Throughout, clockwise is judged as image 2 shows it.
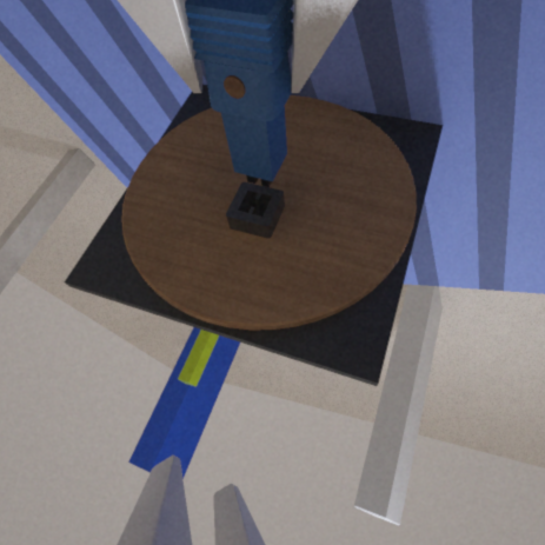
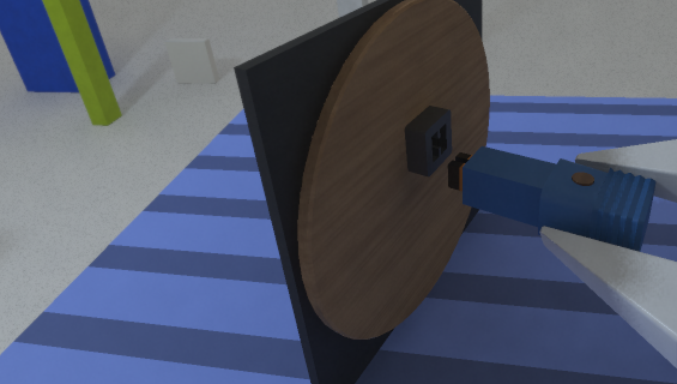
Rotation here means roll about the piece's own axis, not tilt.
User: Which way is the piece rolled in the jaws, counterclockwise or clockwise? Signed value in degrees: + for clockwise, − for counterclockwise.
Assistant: +22
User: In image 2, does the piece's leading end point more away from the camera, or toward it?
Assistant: Away
